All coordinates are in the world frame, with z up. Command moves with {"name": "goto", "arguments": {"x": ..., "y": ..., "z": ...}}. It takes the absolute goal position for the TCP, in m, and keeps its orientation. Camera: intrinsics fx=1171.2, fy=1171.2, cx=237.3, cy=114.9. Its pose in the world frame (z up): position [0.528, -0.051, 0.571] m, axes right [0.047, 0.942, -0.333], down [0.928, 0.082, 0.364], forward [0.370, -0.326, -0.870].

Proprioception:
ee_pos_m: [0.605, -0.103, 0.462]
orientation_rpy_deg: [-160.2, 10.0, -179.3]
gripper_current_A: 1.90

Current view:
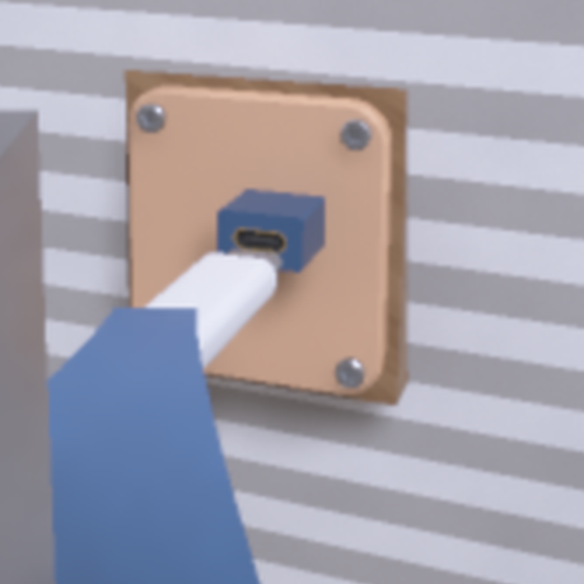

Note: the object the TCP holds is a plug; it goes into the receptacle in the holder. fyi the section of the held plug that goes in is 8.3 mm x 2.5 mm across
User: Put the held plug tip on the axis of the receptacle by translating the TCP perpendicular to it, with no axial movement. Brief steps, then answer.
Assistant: Now at [0.605, -0.103, 0.462]
Move by [0.007, -0.008, 0.001]
x: 0.605 + 0.007 = 0.612
y: -0.103 - 0.008 = -0.111
z: 0.462 + 0.001 = 0.463
Answer: {"name": "goto", "arguments": {"x": 0.612, "y": -0.111, "z": 0.463}}
